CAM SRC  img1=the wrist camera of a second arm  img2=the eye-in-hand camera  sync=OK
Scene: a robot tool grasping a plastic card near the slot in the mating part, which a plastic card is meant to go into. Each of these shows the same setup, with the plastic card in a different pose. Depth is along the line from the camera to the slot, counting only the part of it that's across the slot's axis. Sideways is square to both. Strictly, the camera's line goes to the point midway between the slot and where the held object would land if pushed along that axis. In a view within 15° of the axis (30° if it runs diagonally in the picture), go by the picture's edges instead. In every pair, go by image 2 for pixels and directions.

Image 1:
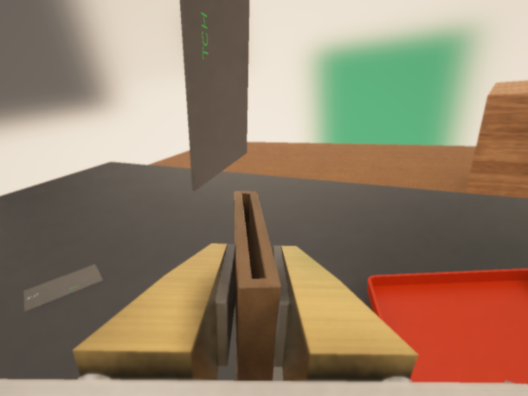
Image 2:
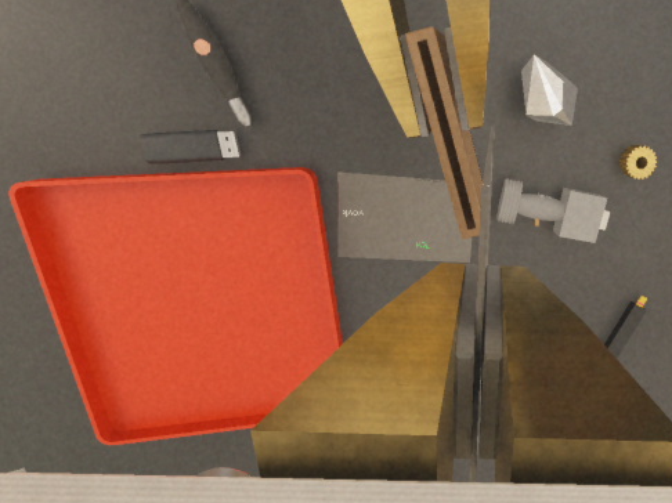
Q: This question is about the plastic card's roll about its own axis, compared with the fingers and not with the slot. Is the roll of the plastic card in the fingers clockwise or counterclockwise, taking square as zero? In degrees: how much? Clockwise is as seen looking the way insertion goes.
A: 0°
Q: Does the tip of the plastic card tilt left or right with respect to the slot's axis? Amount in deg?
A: 0°
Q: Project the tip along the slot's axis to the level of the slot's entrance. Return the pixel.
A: [489, 211]
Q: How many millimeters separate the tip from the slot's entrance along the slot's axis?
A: 9.7 mm

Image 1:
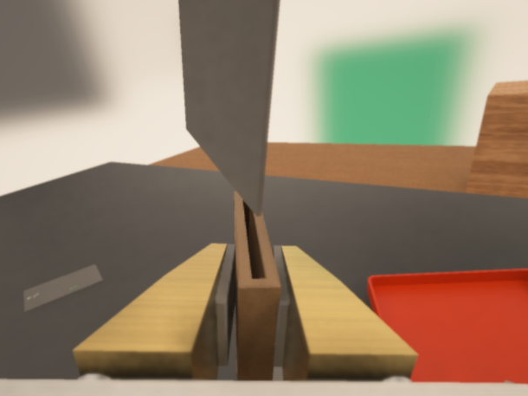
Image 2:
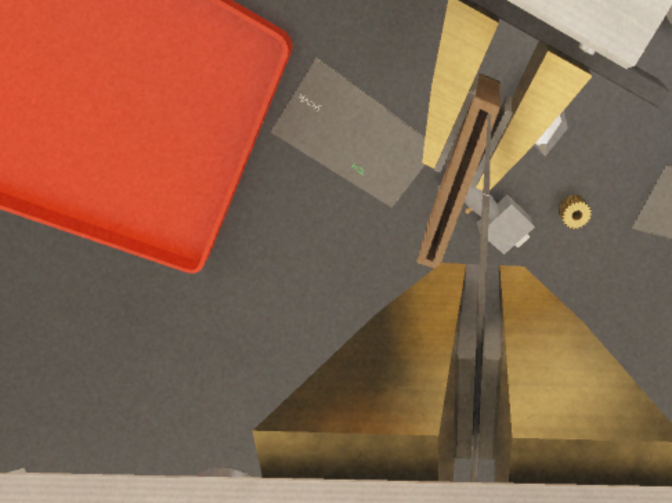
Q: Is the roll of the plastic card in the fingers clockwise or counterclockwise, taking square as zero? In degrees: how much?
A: 0°
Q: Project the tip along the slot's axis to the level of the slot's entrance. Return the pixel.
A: [487, 186]
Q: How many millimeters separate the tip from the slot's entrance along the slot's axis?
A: 17.6 mm

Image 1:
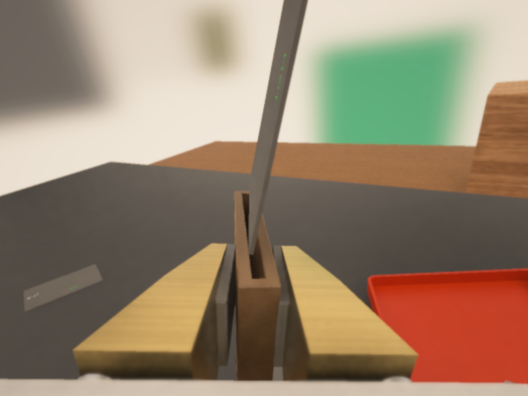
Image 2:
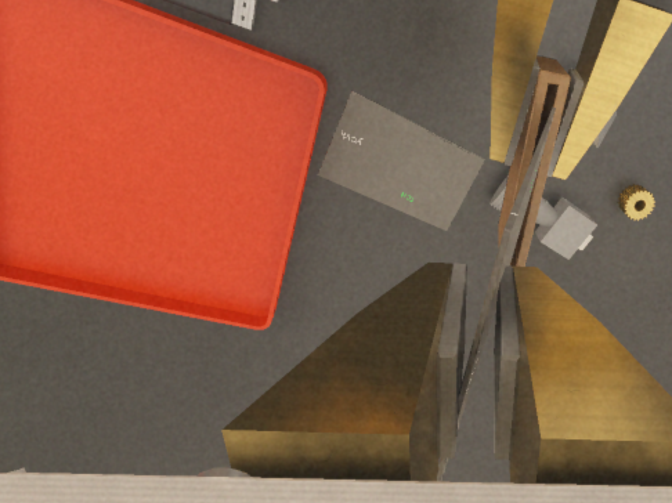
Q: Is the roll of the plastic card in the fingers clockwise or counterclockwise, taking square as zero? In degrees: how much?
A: 11° clockwise
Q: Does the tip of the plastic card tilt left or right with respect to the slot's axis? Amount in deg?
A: 9° right
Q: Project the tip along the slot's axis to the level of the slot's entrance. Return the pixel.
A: [526, 197]
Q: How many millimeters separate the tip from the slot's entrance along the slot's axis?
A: 2.2 mm

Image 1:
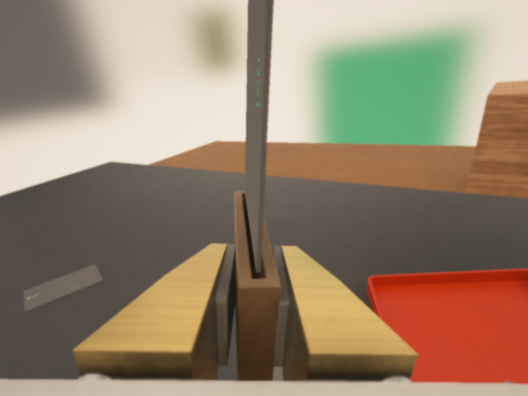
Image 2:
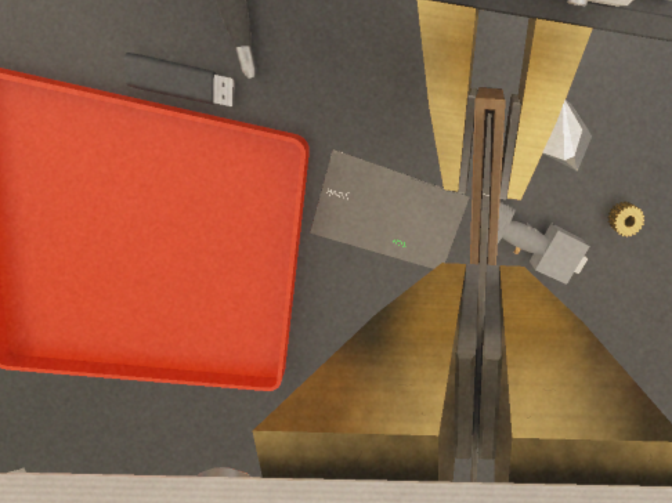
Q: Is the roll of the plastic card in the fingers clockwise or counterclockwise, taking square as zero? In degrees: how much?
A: 0°
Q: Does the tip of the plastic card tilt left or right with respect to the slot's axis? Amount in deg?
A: 0°
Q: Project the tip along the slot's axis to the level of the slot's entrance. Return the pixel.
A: [485, 208]
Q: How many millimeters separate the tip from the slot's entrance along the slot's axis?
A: 0.6 mm

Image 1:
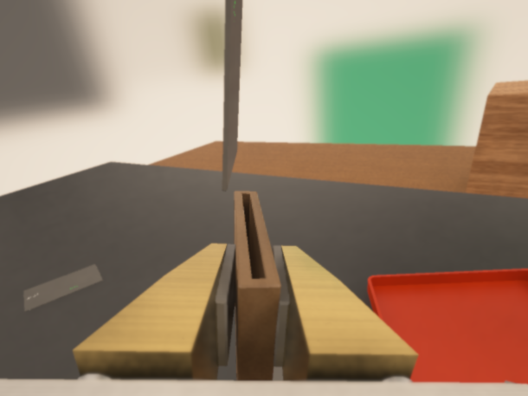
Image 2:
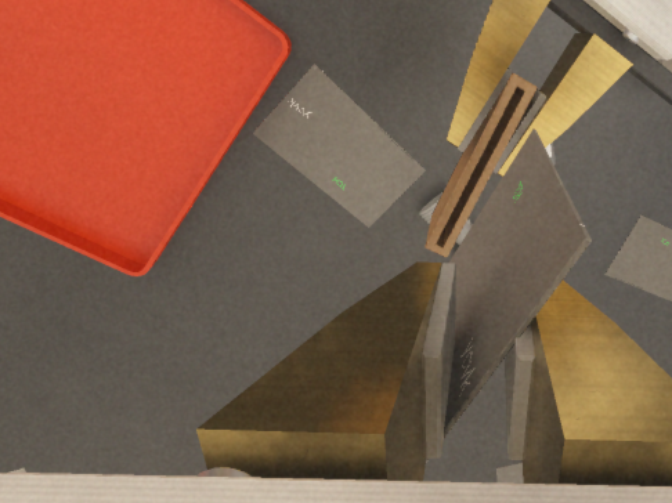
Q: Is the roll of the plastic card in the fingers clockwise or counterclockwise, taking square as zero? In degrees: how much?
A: 29° clockwise
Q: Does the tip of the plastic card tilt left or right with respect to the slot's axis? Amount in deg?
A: 3° right
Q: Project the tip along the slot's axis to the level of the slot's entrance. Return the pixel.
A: [482, 196]
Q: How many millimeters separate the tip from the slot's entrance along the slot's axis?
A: 14.1 mm

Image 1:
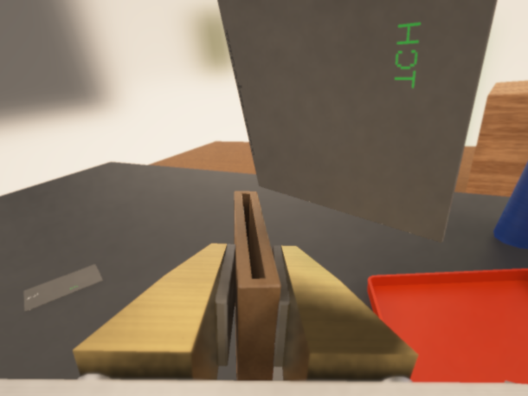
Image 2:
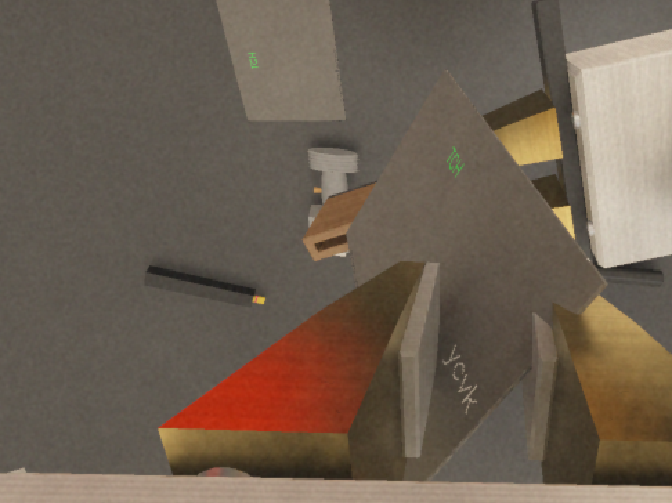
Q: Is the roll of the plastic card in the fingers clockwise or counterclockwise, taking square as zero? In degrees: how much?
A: 34° clockwise
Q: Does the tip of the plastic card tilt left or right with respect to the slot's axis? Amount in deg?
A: 17° left
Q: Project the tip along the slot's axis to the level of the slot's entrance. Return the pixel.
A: [395, 150]
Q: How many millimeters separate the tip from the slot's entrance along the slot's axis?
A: 7.1 mm
